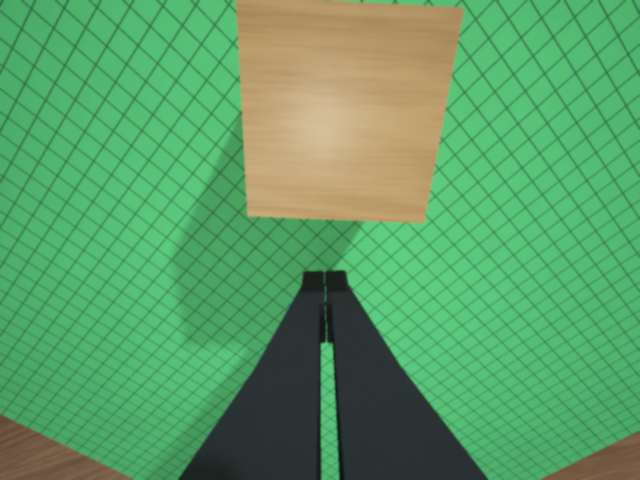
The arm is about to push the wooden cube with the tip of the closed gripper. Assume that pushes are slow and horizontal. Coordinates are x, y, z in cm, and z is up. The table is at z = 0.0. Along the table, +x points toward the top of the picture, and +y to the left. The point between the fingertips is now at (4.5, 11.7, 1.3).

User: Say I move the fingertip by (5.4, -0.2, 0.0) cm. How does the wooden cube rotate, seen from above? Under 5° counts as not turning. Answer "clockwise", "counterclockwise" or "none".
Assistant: none
